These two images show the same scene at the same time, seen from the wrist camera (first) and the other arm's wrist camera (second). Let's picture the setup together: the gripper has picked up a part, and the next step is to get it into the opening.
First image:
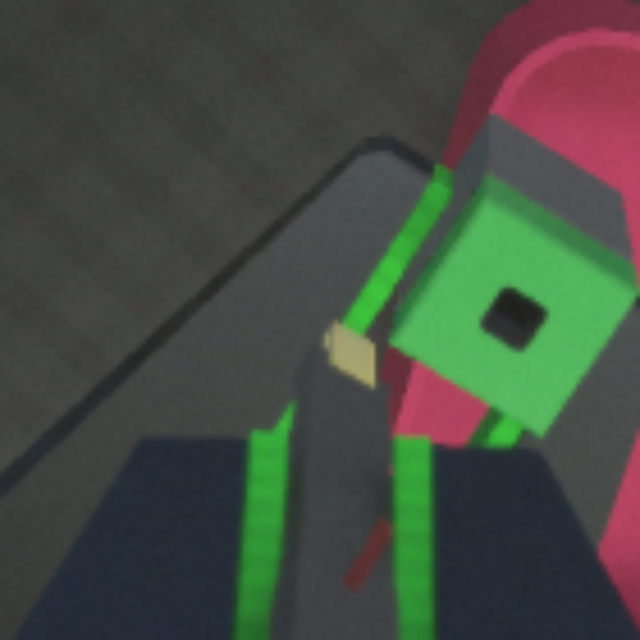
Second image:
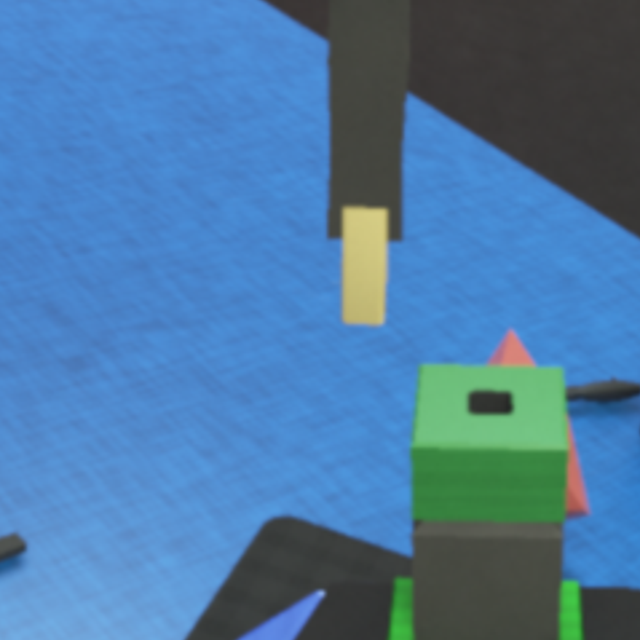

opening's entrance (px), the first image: [513, 318]
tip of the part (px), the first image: [343, 352]
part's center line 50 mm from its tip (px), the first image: [336, 581]
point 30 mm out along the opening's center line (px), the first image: [512, 434]
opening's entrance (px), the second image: [490, 402]
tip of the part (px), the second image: [363, 315]
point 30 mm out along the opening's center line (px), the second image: [495, 113]
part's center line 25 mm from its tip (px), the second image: [369, 41]
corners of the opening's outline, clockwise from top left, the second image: [468, 390], [512, 391], [512, 414], [467, 414]
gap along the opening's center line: 13 mm
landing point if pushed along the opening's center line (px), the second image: [367, 436]
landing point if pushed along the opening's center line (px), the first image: [354, 307]

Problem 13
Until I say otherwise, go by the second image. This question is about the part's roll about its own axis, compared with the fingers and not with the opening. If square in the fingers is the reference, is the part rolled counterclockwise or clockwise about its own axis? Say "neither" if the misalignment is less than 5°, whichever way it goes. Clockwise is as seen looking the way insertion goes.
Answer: clockwise

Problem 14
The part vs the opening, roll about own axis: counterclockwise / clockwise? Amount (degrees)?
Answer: counterclockwise, 1.8°

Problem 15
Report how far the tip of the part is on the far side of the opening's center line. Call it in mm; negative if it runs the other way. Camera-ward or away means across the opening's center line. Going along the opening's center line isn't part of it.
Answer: -6

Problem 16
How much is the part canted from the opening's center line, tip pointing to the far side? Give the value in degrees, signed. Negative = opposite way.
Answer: -3.0

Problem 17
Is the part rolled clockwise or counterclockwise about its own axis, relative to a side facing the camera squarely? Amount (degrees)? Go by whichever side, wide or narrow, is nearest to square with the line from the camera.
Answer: Can't tell exactly from this view: probably between 16.0° clockwise and 14.0° counterclockwise. A closer look or another angle would help.

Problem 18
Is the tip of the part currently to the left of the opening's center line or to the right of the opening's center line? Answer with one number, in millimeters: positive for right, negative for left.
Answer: -12

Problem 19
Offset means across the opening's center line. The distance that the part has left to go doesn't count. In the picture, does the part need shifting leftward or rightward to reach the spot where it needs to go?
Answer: It needs shifting rightward.

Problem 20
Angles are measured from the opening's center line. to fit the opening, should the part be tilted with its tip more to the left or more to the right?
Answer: right

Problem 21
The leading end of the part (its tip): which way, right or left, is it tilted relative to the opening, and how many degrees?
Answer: Left, 2.6°
